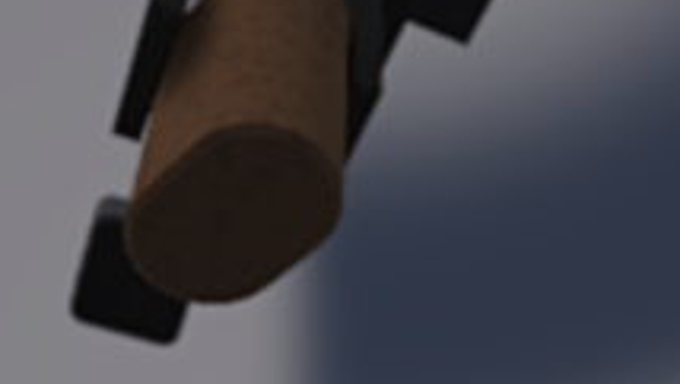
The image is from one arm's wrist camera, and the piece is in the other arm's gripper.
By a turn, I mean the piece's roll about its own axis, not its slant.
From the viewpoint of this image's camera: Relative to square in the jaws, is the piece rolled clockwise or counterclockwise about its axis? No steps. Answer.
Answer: clockwise
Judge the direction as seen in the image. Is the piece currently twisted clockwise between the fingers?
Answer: yes
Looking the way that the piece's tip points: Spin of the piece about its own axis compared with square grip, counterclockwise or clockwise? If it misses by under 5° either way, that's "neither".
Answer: counterclockwise
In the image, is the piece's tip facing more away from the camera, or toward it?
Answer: toward
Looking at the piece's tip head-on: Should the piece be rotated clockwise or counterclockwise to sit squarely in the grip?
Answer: counterclockwise
